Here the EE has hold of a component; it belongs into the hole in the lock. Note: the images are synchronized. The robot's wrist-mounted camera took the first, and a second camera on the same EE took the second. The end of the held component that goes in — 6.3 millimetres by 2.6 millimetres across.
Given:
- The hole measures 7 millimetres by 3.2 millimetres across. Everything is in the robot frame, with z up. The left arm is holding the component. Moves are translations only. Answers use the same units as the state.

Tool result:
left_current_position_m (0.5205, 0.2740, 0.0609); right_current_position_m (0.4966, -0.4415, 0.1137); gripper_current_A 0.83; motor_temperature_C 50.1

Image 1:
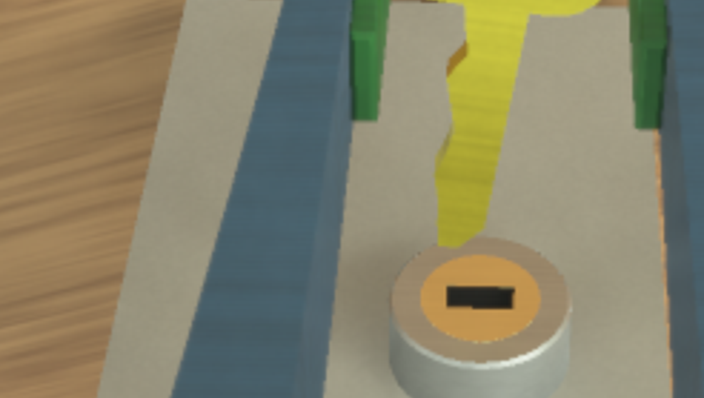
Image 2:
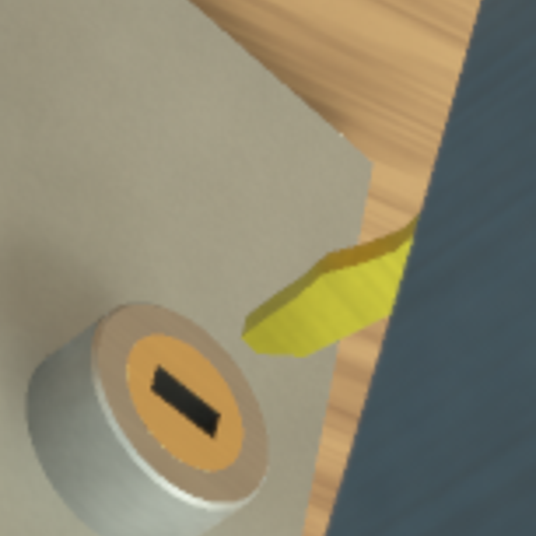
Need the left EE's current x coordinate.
0.5205

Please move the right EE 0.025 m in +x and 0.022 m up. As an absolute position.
(0.5216, -0.4415, 0.1357)
